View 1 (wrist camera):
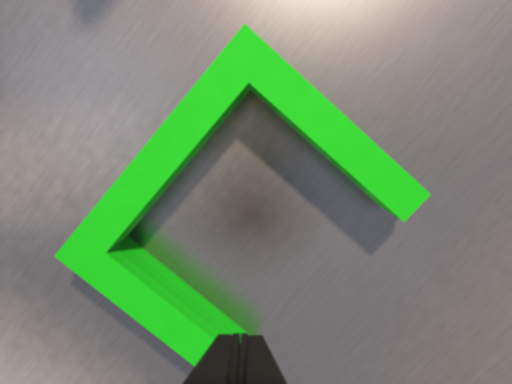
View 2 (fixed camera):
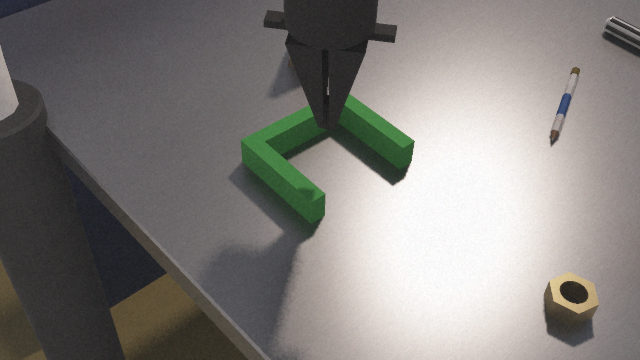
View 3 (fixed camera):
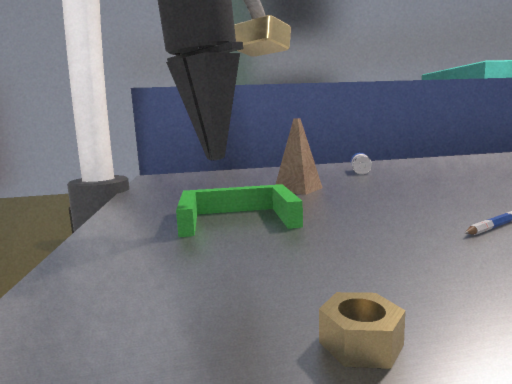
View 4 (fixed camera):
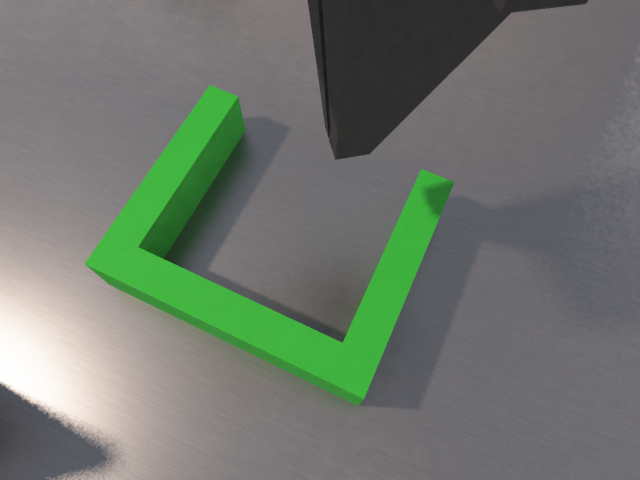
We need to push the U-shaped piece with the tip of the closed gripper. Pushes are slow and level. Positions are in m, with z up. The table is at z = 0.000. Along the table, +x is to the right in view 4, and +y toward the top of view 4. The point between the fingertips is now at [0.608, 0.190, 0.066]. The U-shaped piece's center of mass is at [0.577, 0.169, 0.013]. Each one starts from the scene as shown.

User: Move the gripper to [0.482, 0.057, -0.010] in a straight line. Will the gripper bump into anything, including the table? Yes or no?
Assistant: Yes

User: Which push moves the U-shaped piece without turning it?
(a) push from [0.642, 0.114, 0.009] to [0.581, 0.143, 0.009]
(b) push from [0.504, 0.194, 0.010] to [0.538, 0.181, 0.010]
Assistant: (b)

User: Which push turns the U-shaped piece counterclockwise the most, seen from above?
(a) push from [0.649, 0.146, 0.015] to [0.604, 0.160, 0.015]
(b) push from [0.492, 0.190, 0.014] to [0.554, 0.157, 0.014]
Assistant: (b)

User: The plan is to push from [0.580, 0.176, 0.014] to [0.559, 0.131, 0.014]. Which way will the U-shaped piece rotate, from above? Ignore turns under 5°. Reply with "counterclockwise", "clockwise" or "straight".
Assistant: straight

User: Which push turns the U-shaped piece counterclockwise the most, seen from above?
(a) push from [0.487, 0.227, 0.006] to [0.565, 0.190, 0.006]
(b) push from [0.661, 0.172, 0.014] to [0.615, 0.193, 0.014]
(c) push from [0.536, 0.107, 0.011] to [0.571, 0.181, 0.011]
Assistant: (b)
